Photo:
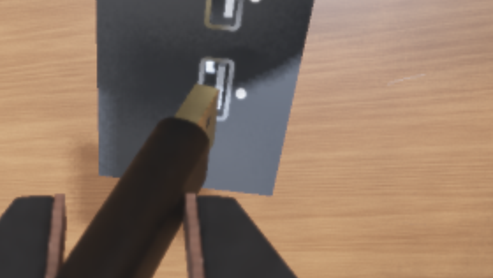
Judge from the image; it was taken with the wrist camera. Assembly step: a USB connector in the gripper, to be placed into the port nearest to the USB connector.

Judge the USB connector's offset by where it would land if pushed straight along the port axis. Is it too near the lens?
Yes
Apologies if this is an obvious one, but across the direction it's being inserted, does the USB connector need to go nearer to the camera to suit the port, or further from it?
further
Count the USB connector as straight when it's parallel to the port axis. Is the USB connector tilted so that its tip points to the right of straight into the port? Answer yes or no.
yes
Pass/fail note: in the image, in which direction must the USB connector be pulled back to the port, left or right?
Right
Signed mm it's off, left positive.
1 mm
